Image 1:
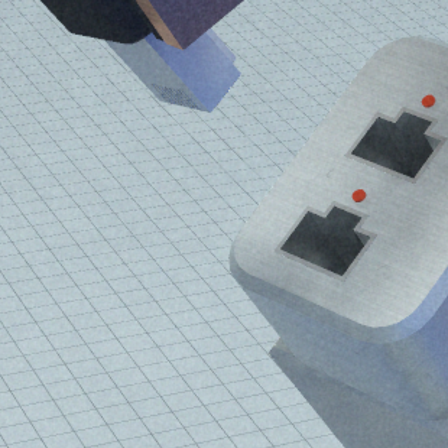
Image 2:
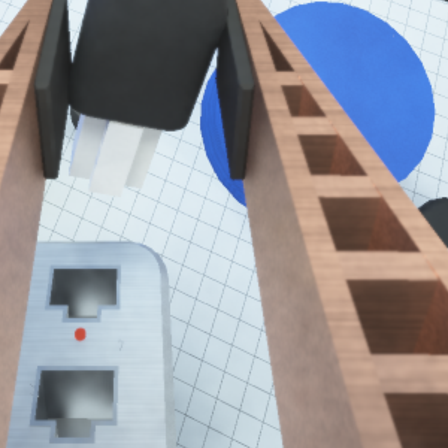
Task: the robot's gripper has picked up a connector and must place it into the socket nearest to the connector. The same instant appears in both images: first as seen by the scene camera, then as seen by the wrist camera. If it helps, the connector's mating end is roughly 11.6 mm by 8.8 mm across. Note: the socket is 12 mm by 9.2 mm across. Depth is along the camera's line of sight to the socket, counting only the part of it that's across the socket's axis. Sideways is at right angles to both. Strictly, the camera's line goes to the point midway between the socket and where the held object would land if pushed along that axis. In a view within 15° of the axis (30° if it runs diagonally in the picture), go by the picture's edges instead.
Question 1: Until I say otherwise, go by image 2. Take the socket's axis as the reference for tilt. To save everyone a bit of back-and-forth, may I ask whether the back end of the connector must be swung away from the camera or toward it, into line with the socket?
Away

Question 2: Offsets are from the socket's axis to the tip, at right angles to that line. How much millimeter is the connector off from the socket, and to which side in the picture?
5 mm to the right

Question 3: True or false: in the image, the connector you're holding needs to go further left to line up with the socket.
True

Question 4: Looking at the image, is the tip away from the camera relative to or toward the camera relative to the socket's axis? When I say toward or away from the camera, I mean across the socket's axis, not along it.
toward

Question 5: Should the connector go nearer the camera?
No

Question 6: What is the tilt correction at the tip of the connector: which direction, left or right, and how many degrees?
Right, 14°
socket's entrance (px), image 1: [325, 243]
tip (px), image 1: [201, 88]
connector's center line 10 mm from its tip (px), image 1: [153, 35]
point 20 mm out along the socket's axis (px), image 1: [265, 158]
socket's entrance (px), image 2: [84, 286]
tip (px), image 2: [106, 166]
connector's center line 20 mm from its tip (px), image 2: [135, 71]
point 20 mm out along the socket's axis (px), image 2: [78, 213]
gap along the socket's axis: 32 mm
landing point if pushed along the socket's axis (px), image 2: [111, 289]
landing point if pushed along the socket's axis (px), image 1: [301, 229]

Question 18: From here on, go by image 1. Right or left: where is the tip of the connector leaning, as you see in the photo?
right

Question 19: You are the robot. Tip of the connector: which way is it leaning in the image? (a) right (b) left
a

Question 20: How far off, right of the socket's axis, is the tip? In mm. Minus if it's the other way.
-2

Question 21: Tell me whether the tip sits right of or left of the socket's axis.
left
